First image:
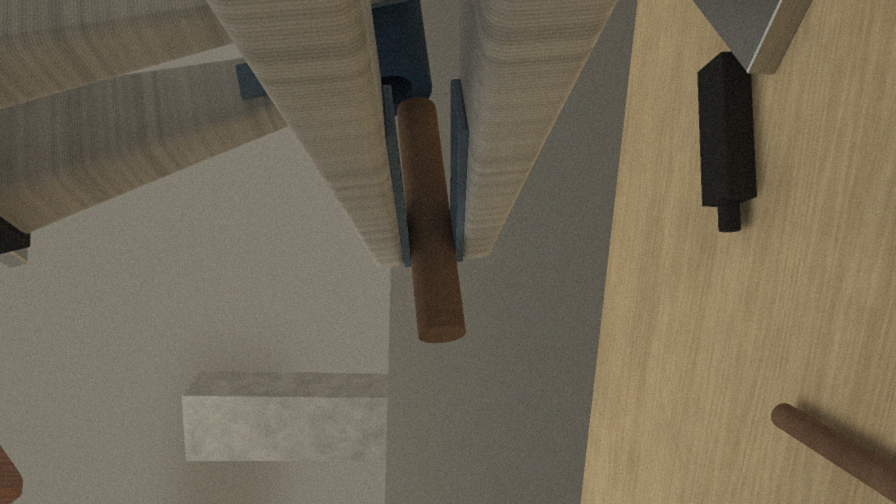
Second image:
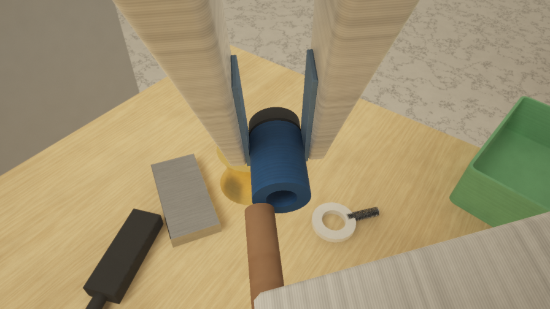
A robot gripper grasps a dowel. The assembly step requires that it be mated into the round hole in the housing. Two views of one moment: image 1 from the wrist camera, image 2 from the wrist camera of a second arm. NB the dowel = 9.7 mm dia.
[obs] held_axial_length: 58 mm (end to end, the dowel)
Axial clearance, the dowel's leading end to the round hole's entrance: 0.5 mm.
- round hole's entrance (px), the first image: (392, 90)
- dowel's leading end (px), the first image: (416, 110)
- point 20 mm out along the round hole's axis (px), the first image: (399, 161)
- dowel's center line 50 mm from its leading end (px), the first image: (437, 297)
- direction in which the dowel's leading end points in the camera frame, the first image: [-0.11, -0.88, 0.46]
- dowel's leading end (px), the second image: (259, 210)
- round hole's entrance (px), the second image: (281, 198)
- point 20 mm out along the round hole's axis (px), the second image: (288, 260)
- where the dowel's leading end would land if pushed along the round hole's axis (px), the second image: (259, 209)
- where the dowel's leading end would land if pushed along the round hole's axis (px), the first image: (416, 108)
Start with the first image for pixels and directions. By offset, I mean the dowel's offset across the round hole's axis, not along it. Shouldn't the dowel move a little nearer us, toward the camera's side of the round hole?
Yes
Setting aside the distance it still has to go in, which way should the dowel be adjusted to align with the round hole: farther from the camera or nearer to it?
Nearer
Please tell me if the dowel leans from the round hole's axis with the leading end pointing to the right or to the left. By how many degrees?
0°
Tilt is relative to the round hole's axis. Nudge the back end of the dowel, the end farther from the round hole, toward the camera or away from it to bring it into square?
Away from it
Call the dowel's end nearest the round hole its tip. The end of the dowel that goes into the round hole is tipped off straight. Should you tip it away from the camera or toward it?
toward
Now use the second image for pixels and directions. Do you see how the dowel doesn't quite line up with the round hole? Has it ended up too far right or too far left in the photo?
It's ended up too far left.
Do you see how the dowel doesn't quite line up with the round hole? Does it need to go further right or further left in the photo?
It needs to go further right.
